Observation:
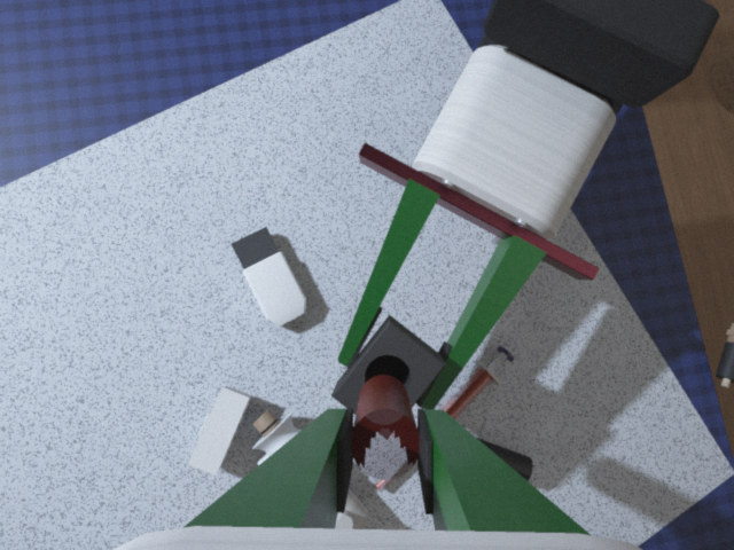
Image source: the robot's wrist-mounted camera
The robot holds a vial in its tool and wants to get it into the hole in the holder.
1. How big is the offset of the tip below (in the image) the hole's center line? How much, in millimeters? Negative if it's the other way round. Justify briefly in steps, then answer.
Tip at [383, 399], hole at [387, 378]
Gap along the axis ≈ 18.1 mm
Pushed straight in, it lands at [384, 387]
Its miss has a component of 9.0 px toward the bottom of the picture
Scale that way ≈ 2.54 px/mm
Offset = 9.0 / 2.54 = 3.5 mm
Answer: 3.5

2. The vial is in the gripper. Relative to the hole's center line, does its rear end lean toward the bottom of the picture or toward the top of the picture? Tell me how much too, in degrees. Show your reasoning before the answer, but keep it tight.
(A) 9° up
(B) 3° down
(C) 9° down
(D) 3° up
Tip at [383, 399]
50 mm back along its center line: [385, 438]
If it were straight, that would be at [383, 448]
The difference has a component of 10.3 px toward the top of the picture
At about 3.82 px/mm, that's 10.3 / 3.82 = 2.7 mm
Its rear end leans asin(2.7 / 50) = 3° that way, so its tip points toward the bottom of the picture
Answer: D

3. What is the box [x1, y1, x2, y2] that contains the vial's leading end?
[361, 377, 405, 421]

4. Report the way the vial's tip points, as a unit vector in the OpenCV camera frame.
[0.02, 0.06, 1.00]
